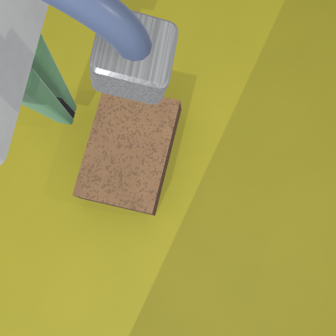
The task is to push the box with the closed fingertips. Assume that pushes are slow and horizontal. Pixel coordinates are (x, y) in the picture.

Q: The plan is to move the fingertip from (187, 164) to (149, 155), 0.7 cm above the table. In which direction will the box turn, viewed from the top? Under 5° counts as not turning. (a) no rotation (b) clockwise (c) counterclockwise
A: a
